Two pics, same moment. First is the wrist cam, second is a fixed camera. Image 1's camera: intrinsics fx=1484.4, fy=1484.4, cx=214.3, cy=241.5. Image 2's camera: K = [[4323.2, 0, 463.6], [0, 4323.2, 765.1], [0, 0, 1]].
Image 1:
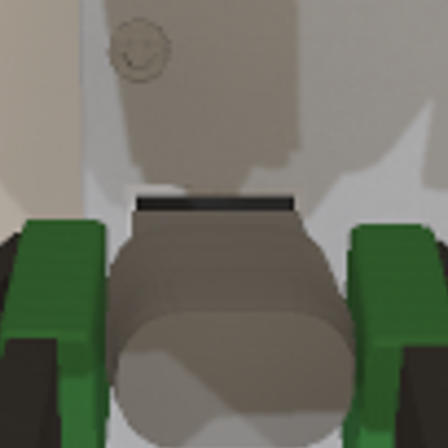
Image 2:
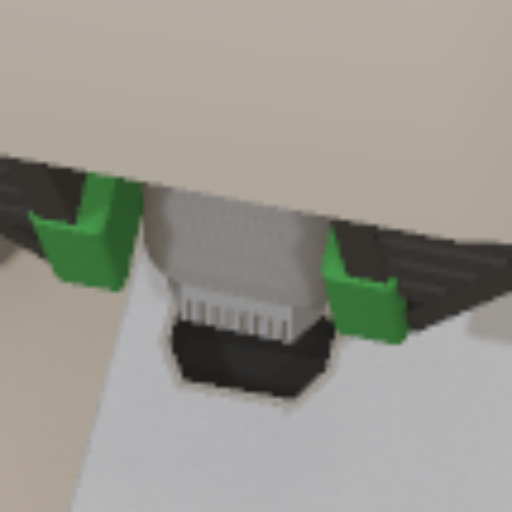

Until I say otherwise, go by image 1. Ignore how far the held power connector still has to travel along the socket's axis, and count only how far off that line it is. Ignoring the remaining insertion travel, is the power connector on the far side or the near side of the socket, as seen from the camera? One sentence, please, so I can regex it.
It is on the near side.
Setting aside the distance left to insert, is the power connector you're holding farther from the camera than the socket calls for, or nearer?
Nearer
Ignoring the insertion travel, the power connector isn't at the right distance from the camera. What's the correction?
Move it farther from the camera.
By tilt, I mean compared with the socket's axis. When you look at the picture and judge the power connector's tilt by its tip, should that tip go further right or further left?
The tip should go further right.
